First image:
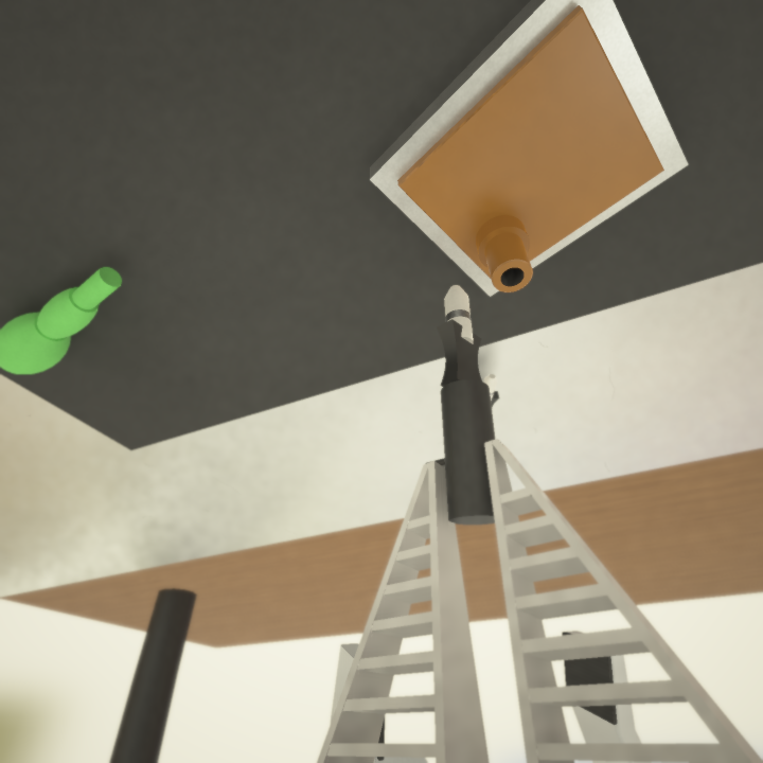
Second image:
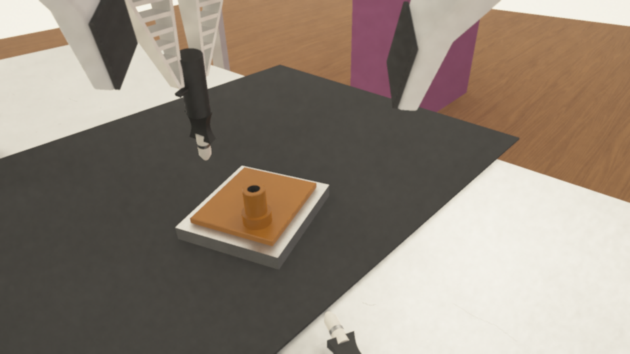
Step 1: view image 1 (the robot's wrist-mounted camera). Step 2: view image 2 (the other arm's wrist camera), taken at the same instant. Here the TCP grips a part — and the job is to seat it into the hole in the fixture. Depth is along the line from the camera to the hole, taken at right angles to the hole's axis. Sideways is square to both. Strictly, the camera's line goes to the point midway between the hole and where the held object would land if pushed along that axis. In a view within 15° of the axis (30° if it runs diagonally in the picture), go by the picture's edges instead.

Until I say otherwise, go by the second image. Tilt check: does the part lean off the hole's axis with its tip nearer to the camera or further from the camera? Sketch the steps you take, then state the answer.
If it were straight, the part would be seen about 61° from end-on
It's seen about 48° from end-on
Its rear end leans 61 - 48 = 13° nearer to the camera, so its tip points further from the camera
So: Further

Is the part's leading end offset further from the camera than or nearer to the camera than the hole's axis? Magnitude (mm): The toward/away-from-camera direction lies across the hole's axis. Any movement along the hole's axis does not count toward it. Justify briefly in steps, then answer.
The second image: tip at (206, 158), hole at (253, 188)
The first image: tip at (455, 288), hole at (512, 277)
Let g be the gap along the axis, d the offset away from the second image's camera, and s the offset to the right in the second image
s ≈ -21.0 mm
In the second image it looks 17.9 mm out along the axis: 0.83 g + 0.56 d + 0.03 s = 17.9
In the first image it looks -2.1 mm out along the axis: 0.64 g - 0.65 d + 0.42 s = -2.1
Solving: g = 17.6 mm, d = 7.0 mm
So: Further, 7.0 mm

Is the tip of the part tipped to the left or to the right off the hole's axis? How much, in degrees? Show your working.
Tip at (206, 158)
50 mm back along its center line: (191, 69)
If it were straight, that would be at (187, 58)
The difference has a component of 3.6 px to the right
At about 2.44 px/mm, that's 3.6 / 2.44 = 1.5 mm
Its rear end leans asin(1.5 / 50) = 2° that way, so its tip points to the left
So: Left, 2 deg

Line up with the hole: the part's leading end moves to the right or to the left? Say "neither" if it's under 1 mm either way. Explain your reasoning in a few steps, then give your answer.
Tip at (206, 158), hole at (253, 188)
Gap along the axis ≈ 17.8 mm
Pushed straight in, it lands at (211, 187)
Its miss has a component of 41.5 px to the left
Scale that way ≈ 1.97 px/mm
Offset = 41.5 / 1.97 = 21.1 mm
So: Right

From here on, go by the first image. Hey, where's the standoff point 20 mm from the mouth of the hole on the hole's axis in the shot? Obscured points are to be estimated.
(526, 323)

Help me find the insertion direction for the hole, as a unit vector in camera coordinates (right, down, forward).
[0.00, -0.77, 0.64]

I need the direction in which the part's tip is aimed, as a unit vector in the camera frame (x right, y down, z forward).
[0.00, -0.89, 0.45]

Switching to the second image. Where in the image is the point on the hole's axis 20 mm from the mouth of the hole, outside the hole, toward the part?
(249, 155)

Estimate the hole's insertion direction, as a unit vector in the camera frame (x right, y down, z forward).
[0.02, 0.84, 0.54]

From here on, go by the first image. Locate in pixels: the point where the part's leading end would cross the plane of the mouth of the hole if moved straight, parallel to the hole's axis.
(448, 248)

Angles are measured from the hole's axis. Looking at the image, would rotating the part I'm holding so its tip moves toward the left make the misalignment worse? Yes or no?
No

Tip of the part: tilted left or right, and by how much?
Right by 5°
